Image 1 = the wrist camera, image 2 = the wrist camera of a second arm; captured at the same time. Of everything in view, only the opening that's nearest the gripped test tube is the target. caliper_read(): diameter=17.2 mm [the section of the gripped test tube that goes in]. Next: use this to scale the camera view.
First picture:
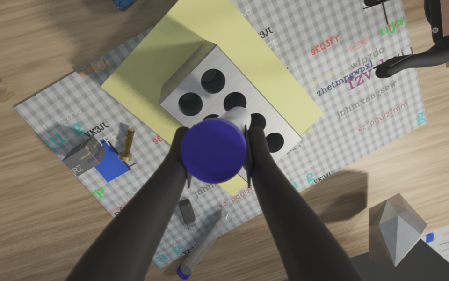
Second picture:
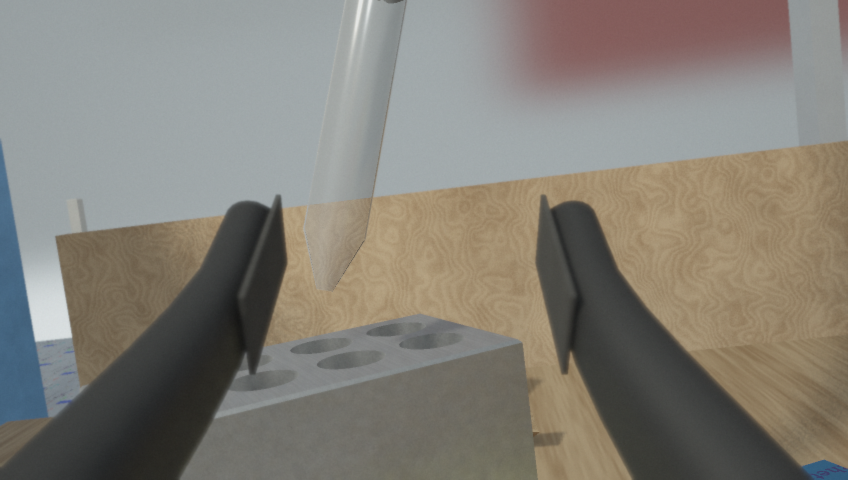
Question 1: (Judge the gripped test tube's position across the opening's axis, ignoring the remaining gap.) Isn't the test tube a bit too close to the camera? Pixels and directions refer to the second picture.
No
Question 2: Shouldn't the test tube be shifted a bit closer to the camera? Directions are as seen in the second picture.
Yes
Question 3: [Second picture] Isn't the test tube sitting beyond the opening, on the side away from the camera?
Yes
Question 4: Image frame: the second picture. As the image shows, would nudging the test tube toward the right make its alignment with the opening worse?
No
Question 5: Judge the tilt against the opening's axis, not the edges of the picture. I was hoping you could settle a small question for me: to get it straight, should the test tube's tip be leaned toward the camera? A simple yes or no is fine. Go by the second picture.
No
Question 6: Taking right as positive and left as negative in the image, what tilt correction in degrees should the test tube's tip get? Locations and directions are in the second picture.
17.6°
